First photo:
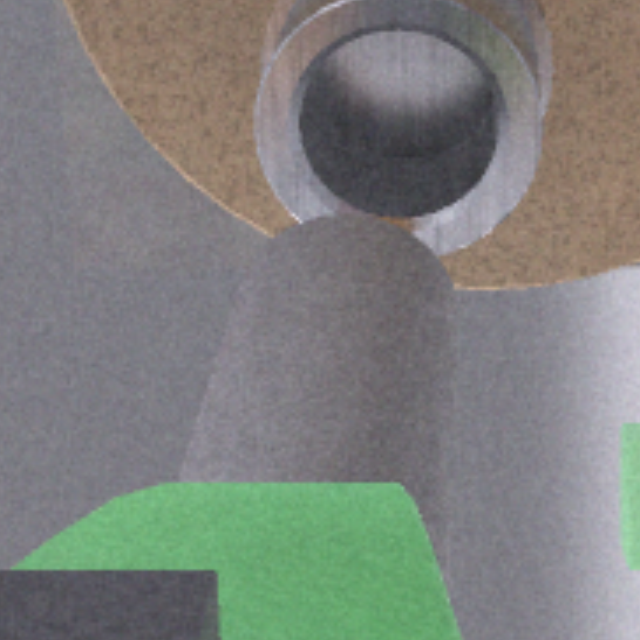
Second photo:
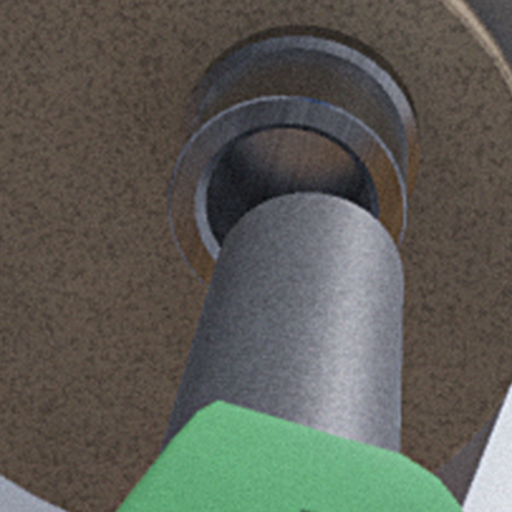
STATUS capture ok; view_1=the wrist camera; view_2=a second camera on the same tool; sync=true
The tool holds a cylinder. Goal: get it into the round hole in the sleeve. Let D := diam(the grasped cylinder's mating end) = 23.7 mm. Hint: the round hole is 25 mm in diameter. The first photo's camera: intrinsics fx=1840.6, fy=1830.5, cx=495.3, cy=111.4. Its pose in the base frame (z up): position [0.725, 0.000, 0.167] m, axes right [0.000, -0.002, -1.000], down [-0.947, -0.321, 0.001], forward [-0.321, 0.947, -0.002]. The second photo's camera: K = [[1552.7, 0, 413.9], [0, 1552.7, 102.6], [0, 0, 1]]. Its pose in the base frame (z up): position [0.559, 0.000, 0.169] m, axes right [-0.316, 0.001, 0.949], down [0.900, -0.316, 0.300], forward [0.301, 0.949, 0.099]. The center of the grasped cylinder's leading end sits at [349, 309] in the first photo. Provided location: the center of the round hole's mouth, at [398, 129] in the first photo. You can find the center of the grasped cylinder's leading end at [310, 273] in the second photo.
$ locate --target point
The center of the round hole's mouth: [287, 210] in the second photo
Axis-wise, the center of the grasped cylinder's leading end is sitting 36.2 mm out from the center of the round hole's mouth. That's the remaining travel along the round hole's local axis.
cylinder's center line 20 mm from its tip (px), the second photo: [298, 347]
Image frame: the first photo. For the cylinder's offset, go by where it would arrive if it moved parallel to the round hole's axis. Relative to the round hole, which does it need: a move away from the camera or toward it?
toward
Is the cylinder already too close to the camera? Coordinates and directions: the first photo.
No
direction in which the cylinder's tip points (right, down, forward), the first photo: [0.00, -0.32, 0.95]
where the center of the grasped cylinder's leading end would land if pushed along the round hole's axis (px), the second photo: [326, 170]
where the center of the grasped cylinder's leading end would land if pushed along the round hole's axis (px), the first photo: [370, 188]
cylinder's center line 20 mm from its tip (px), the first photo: [333, 395]
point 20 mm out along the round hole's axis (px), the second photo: [275, 265]
